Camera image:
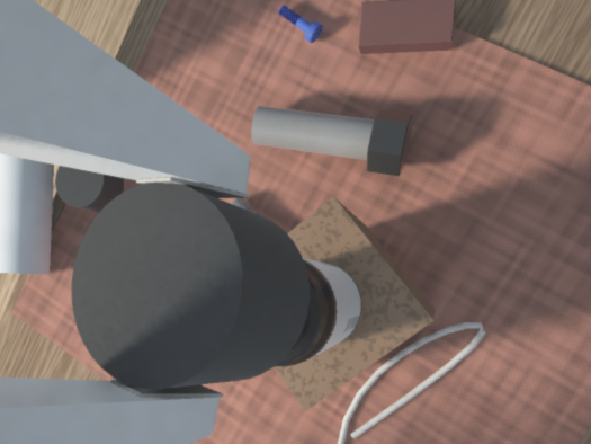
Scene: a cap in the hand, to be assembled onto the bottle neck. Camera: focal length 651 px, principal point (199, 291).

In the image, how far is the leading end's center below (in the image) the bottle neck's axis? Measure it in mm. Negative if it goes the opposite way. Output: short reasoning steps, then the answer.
Leading end at (230, 295), bottle neck at (266, 312)
Gap along the axis ≈ 42.3 mm
Pushed straight on, it lands at (278, 293)
Its miss has a component of 18.9 px up in the image
Scale that way ≈ 3.84 px/mm
Offset = 18.9 / 3.84 = 4.9 mm
Answer: -4.9
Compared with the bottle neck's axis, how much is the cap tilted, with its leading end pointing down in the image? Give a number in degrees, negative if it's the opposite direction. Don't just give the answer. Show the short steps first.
Leading end at (230, 295)
20 mm back along its center line: (175, 288)
If it were straight, that would be at (195, 296)
The difference has a component of 8.9 px up in the image
At about 5.85 px/mm, that's 8.9 / 5.85 = 1.5 mm
Its rear end leans asin(1.5 / 20) = 4° that way, so its leading end points down in the image
Answer: 4
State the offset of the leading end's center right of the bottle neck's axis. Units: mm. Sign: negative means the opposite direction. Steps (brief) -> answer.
Leading end at (230, 295), bottle neck at (266, 312)
Gap along the axis ≈ 42.3 mm
Pushed straight on, it lands at (278, 293)
Its miss has a component of 12.1 px right
Scale that way ≈ 3.75 px/mm
Offset = 12.1 / 3.75 = 3.2 mm
Answer: 3.2
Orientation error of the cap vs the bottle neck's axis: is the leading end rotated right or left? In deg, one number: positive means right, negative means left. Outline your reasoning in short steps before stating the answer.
Leading end at (230, 295)
20 mm back along its center line: (175, 288)
If it were straight, that would be at (195, 296)
The difference has a component of 20.6 px left
At about 5.45 px/mm, that's 20.6 / 5.45 = 3.8 mm
Its rear end leans asin(3.8 / 20) = 11° that way, so its leading end points right
Answer: 11
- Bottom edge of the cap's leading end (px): (226, 380)
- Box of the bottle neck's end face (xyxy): [216, 260, 318, 364]
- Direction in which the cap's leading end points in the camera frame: [0.51, 0.07, 0.86]
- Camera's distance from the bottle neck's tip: 17.1 cm
